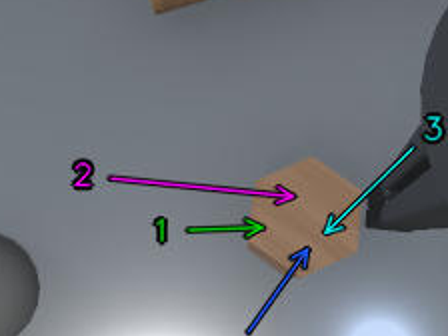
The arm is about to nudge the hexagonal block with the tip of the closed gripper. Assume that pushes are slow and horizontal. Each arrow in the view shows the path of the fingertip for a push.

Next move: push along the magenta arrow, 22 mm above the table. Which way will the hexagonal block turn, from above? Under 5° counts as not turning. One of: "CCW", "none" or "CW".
CW

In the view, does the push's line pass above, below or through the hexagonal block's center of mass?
Above it

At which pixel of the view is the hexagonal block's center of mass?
[299, 222]

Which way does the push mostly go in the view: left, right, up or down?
right

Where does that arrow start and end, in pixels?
From [110, 178] to [293, 196]
